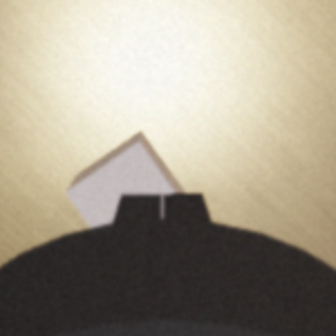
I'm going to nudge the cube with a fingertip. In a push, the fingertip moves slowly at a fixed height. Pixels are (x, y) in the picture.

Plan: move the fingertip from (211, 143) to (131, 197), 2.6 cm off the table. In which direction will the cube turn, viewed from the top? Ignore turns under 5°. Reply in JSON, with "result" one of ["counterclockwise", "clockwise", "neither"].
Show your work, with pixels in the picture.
In the picture, it goes mostly left.
The center of mass is at (130, 193). Projected to the push's height, it's at (128, 199).
The push's line passes through the center of mass.
Pushing left, through the center of mass, slides it with almost no turn.
Answer: {"result": "neither"}
